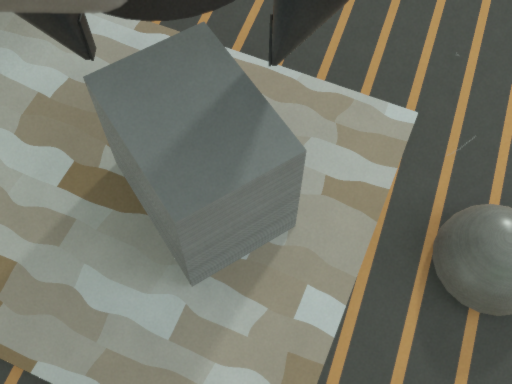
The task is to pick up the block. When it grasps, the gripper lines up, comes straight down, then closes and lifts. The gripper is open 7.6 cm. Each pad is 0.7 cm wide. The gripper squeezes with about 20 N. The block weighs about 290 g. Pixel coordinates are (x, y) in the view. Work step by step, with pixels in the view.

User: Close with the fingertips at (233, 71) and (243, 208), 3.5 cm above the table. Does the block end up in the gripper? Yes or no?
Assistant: Way in: a finger hits the block at (251, 169).
Answer: No
